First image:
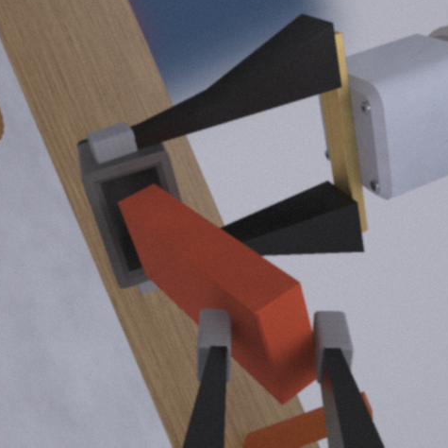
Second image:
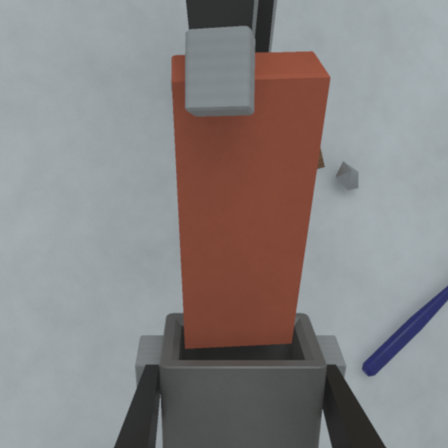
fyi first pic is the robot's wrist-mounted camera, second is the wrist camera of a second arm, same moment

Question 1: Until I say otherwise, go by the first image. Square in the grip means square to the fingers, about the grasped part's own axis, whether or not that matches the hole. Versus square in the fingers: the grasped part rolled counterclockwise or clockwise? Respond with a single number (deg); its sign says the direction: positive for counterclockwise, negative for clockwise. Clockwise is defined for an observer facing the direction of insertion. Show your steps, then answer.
Across its tip, its midline runs from (133, 238) to (164, 221)
Square in the fingers, that would run from (132, 233) to (165, 226)
So it's rolled about 18° counterclockwise
Answer: 18

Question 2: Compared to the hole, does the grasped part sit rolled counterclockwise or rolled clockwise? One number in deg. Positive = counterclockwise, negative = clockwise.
3

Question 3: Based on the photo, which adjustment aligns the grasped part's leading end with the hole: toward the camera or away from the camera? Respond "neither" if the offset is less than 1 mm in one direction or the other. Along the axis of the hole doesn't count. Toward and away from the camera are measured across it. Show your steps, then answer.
The first image: tip at (149, 230), hole at (143, 222)
The second image: tip at (236, 329), hole at (240, 337)
Let g be the gap along the axis, d the offset away from the first image's camera, and s the offset to the right in the first image
s ≈ 1.3 mm
In the first image it looks 3.1 mm out along the axis: 0.47 g + 0.88 d - 0.01 s = 3.1
In the second image it looks 2.5 mm out along the axis: 0.84 g - 0.05 d - 0.53 s = 2.5
Solving: g = 3.9 mm, d = 1.5 mm
Answer: toward

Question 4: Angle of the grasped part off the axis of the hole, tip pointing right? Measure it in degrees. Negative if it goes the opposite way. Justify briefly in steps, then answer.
Tip at (149, 230)
50 mm back along its center line: (222, 289)
If it were straight, that would be at (174, 309)
The difference has a component of 51.7 px right
At about 3.44 px/mm, that's 51.7 / 3.44 = 15.0 mm
Its tail end leans asin(15.0 / 50) = 17° that way, so its tip points left
Answer: -17

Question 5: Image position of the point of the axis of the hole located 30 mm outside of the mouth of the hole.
(156, 265)

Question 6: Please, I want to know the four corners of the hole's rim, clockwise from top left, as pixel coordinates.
(100, 185), (157, 168), (182, 257), (130, 274)

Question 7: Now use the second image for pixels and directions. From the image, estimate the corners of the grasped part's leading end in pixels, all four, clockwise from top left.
(186, 315), (281, 311), (288, 343), (187, 348)

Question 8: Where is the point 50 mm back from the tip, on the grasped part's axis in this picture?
(241, 197)

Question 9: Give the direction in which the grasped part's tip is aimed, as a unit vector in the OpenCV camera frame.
[0.01, 0.79, 0.61]

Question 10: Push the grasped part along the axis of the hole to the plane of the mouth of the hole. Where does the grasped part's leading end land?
(235, 339)

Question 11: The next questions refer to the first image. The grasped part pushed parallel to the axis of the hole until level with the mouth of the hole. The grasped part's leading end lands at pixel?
(147, 225)
